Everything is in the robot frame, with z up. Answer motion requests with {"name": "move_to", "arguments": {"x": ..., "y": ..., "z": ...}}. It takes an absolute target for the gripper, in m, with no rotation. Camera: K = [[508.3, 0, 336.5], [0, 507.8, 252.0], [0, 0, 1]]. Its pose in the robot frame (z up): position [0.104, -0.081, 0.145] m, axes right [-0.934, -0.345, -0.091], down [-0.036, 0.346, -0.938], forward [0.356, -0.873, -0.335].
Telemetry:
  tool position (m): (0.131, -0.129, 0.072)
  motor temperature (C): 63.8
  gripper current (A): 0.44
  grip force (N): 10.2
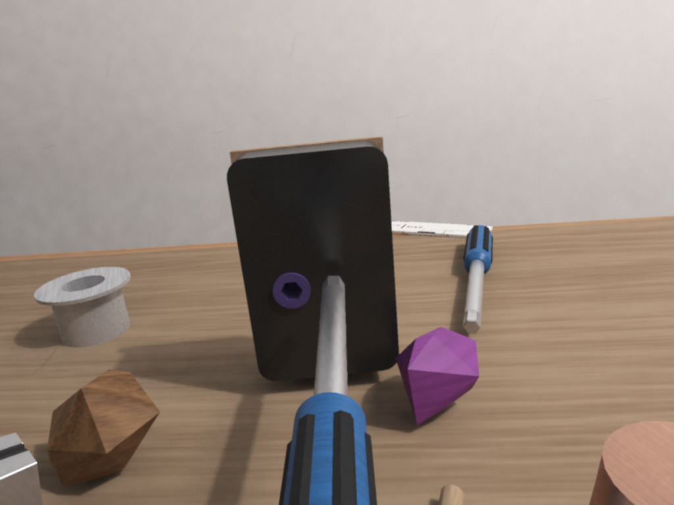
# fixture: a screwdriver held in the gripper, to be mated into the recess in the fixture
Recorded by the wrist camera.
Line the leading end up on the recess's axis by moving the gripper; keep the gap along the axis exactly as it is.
{"name": "move_to", "arguments": {"x": 0.146, "y": -0.123, "z": 0.067}}
